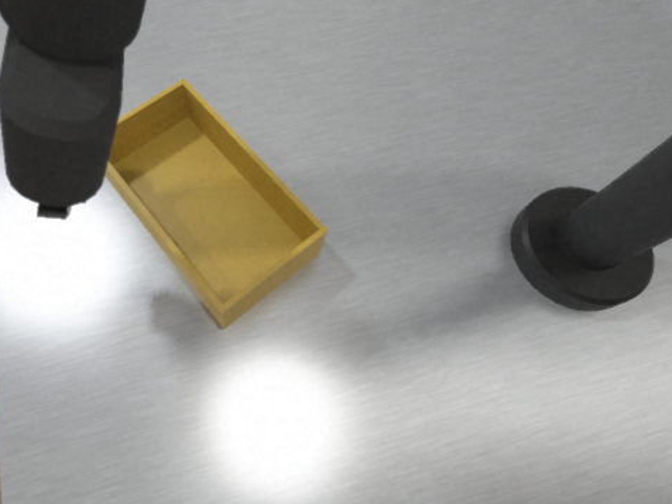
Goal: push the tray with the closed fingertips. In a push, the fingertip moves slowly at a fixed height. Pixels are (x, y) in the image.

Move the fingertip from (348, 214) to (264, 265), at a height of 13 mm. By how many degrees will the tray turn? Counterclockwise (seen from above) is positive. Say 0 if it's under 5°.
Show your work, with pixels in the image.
In the image, it goes mostly left.
The center of mass is at (203, 201).
The push's line passes below the center of mass.
Pushing left, below the center of mass, turns it clockwise.
Answer: -24
